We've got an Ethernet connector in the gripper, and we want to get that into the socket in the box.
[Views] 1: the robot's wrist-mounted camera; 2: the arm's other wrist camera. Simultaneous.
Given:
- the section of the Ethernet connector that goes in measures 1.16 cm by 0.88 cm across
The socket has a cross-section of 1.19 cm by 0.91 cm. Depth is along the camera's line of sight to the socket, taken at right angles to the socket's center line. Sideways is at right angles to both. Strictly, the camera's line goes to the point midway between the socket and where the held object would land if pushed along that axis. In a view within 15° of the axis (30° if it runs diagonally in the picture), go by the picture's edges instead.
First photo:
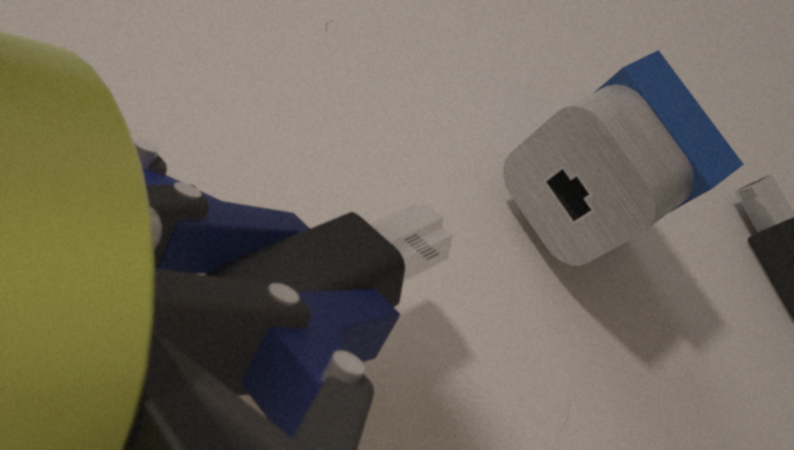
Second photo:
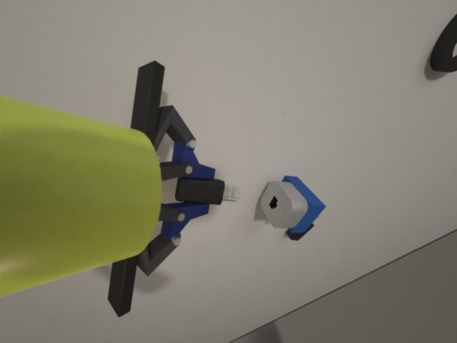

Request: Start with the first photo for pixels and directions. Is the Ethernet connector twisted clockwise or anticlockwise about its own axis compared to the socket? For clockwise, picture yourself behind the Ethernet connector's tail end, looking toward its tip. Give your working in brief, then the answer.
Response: Across its tip, its midline runs from (413, 215) to (451, 246)
Matched to the socket, that would run from (417, 207) to (446, 255)
So it's rolled about 30° anticlockwise
So: Anticlockwise

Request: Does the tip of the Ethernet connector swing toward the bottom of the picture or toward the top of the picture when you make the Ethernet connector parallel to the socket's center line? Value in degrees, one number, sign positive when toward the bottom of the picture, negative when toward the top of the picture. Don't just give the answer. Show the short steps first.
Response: Tip at (432, 230)
30 mm back along its center line: (311, 287)
If it were straight, that would be at (316, 296)
The difference has a component of 10.5 px toward the top of the picture
At about 5.49 px/mm, that's 10.5 / 5.49 = 1.9 mm
Its tail end leans asin(1.9 / 30) = 4° that way, so its tip points toward the bottom of the picture
So: -4

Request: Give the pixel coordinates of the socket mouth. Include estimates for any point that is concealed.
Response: (568, 195)

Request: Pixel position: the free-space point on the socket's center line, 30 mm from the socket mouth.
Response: (485, 247)

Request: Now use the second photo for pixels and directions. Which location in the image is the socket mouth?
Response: (273, 202)

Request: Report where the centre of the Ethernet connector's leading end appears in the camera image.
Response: (237, 193)

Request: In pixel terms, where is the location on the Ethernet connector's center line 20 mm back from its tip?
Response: (214, 191)

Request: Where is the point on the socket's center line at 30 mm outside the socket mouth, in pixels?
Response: (244, 201)

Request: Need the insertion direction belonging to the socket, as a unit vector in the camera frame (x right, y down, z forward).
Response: [0.92, 0.09, 0.37]

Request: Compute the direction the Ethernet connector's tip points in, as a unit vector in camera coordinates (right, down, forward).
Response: [0.90, 0.14, 0.41]

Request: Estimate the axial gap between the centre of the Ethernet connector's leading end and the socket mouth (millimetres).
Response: 40.1

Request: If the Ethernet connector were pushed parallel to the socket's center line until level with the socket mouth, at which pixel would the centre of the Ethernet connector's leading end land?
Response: (278, 196)

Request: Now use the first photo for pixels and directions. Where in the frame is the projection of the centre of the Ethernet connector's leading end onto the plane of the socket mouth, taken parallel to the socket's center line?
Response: (549, 163)
